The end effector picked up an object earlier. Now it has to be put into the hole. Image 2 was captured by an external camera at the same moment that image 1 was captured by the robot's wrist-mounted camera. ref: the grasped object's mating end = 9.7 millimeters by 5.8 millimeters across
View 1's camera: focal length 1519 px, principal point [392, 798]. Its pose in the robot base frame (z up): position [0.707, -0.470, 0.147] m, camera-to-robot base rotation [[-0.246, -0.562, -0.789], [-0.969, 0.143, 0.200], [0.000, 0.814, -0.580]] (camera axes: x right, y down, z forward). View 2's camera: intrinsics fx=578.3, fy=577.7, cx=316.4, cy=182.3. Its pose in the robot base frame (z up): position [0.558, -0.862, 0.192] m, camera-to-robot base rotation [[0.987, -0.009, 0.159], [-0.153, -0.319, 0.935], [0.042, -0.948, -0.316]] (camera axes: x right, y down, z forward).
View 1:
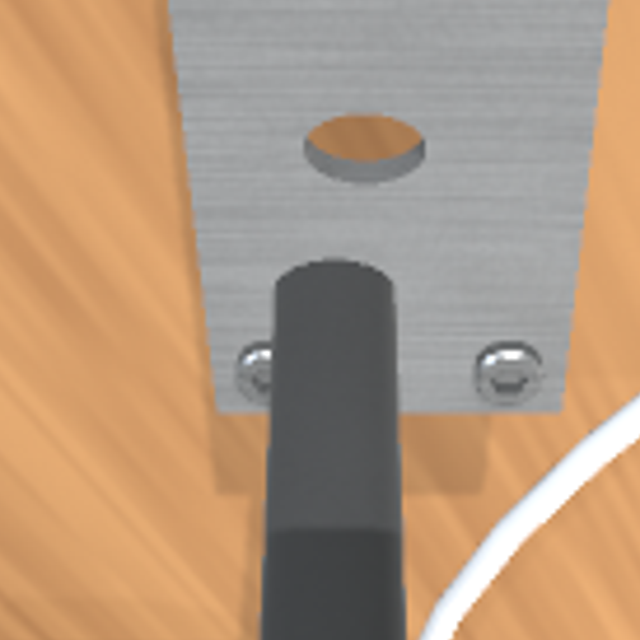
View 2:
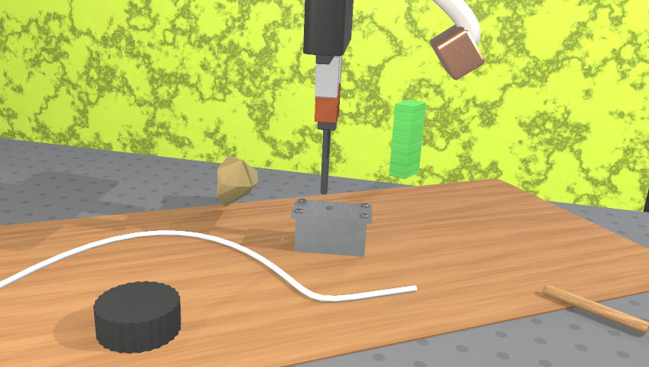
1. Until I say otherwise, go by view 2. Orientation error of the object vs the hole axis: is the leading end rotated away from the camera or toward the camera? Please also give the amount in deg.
Away, 1°
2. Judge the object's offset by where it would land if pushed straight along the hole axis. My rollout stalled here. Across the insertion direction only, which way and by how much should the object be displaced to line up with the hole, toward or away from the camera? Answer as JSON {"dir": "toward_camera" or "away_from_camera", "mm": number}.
{"dir": "toward_camera", "mm": 3}
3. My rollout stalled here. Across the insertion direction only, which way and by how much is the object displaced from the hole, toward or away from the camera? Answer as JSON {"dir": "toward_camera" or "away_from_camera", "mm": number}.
{"dir": "away_from_camera", "mm": 3}
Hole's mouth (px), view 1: [364, 149]
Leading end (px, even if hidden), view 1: [334, 287]
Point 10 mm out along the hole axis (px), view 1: [363, 222]
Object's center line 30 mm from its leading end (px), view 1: [333, 558]
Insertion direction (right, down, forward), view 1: [0.00, -0.81, 0.58]
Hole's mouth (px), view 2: [329, 207]
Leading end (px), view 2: [323, 192]
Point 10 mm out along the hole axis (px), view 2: [329, 195]
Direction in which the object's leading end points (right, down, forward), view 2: [-0.04, 0.94, 0.33]
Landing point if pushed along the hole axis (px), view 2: [323, 206]
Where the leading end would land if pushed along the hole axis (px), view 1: [337, 202]
